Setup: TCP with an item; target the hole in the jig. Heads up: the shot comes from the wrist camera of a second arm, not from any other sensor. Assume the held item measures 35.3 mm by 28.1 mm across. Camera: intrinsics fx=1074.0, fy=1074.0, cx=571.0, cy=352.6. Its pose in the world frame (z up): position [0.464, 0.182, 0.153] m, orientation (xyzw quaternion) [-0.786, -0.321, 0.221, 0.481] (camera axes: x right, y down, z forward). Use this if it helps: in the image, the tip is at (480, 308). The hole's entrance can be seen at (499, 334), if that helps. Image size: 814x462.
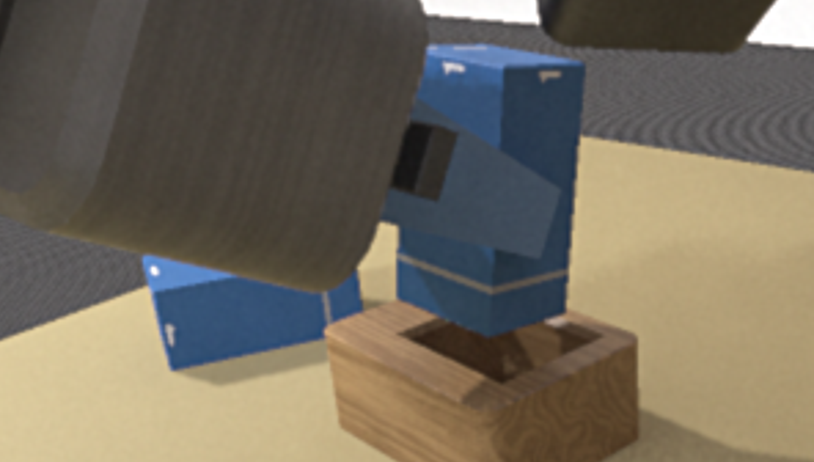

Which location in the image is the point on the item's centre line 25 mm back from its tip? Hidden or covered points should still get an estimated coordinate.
(485, 215)
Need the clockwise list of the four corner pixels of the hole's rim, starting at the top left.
(405, 333), (497, 297), (596, 336), (502, 379)
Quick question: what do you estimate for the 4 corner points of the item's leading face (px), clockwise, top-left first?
(399, 300), (473, 282), (562, 315), (489, 337)
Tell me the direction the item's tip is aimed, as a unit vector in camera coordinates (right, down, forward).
[-0.08, 0.93, 0.36]
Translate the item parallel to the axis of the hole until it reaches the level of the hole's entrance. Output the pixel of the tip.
(483, 341)
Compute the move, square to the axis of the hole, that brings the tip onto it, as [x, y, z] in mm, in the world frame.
[0.3, 5.5, 0.0]
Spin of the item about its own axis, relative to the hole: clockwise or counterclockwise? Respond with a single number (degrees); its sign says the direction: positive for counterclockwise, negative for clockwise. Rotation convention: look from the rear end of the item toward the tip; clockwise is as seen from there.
+4
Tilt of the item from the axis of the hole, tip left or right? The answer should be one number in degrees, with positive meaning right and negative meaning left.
-7
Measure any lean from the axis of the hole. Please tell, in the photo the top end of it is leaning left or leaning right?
right
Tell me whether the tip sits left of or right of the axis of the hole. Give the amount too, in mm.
5 mm left
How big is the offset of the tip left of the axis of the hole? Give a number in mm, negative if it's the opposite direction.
+5
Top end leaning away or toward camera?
away
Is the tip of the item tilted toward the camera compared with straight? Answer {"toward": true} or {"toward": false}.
{"toward": true}
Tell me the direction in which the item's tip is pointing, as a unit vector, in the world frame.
[-0.02, -0.14, -0.99]
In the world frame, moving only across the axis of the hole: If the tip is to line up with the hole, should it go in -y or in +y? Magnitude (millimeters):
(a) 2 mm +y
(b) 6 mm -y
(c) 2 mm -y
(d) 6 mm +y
d
